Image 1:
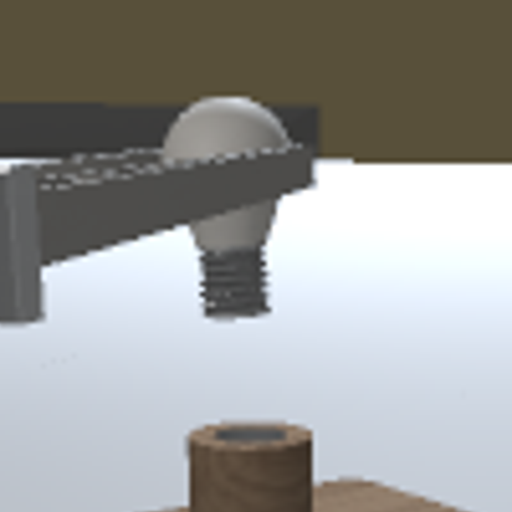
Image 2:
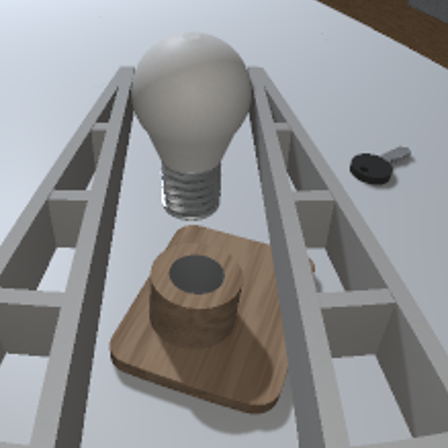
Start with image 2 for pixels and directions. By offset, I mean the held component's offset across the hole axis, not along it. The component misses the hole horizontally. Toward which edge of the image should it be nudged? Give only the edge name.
right
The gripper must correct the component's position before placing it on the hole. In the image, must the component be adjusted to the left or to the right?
To the right
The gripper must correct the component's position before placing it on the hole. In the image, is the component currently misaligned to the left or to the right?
To the left
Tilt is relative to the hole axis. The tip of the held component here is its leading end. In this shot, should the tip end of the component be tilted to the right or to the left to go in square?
It should be tilted to the left.
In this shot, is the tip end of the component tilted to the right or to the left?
It's tilted to the right.
